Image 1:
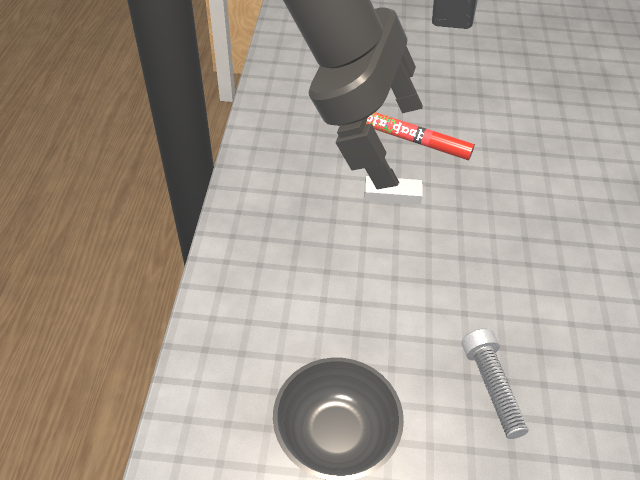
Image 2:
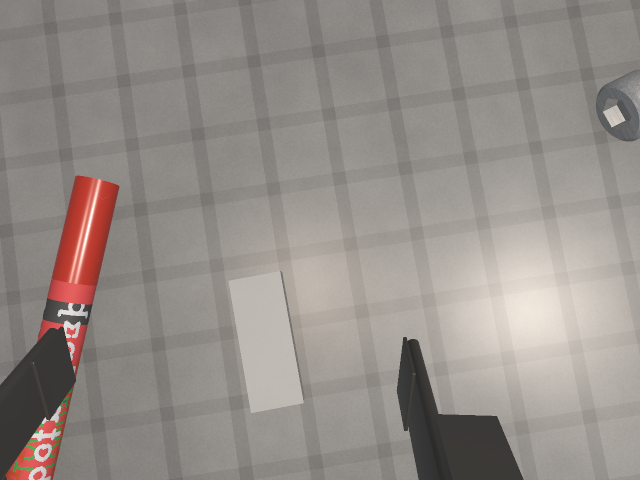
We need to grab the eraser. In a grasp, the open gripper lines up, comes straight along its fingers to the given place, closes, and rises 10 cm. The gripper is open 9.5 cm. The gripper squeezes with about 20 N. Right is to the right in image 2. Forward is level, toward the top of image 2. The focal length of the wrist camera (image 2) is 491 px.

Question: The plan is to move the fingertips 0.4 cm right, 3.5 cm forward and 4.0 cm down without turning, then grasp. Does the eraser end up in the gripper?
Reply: No
